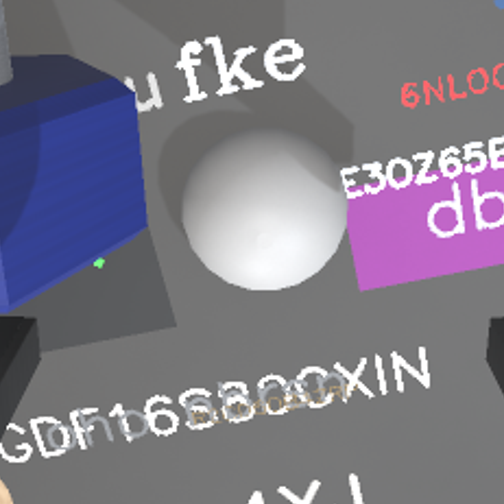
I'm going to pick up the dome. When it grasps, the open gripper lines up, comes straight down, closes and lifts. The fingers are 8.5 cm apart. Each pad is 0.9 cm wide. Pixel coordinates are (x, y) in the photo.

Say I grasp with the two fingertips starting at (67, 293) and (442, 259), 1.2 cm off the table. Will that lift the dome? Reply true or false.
false
